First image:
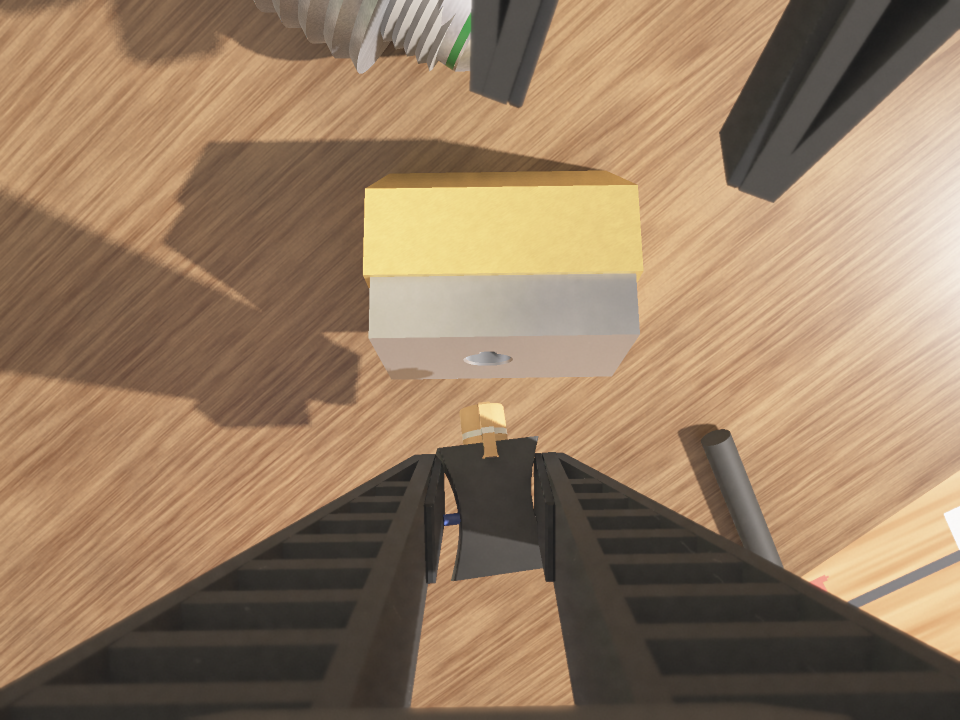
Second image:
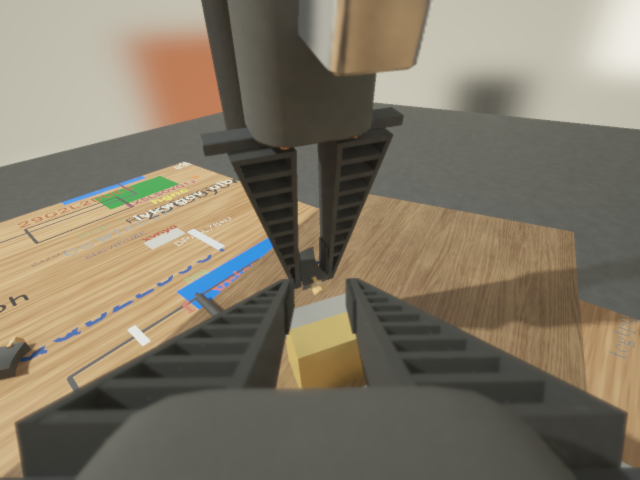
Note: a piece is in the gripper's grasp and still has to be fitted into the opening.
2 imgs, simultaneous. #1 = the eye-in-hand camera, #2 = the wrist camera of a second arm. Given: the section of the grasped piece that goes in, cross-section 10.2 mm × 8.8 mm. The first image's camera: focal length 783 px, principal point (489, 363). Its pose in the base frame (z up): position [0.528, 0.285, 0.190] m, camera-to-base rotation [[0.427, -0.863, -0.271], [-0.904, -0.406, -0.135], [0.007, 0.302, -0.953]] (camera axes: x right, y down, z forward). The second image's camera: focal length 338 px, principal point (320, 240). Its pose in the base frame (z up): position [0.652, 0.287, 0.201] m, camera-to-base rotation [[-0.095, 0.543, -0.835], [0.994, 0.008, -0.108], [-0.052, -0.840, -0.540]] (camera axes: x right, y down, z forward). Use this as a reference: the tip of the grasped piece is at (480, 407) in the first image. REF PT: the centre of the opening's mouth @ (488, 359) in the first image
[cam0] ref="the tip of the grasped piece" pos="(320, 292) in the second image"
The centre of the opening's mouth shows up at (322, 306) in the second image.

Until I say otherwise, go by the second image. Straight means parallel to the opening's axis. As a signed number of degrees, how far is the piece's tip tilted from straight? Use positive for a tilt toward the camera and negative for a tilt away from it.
-2°

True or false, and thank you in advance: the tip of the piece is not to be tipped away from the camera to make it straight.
True

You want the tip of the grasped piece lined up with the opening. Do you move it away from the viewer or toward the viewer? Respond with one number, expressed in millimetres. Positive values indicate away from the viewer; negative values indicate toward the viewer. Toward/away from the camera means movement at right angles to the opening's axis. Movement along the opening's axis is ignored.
-0.6

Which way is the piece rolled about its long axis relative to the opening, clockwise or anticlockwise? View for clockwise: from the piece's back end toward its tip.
Clockwise

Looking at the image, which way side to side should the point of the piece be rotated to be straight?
Left

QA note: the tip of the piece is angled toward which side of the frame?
Right

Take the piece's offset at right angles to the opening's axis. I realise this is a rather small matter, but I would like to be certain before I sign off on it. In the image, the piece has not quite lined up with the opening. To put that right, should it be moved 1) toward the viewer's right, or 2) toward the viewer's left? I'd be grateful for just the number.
2
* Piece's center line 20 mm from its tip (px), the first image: (495, 509)
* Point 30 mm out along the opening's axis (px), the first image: (490, 511)
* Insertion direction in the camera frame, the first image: [-0.01, -0.97, 0.24]
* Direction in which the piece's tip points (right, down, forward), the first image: [-0.14, -0.96, 0.24]
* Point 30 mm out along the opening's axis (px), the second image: (308, 267)
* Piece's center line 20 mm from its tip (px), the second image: (307, 268)
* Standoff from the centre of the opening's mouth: 9.7 mm
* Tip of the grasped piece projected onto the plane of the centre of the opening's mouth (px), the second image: (324, 306)
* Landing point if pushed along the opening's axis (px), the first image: (480, 360)
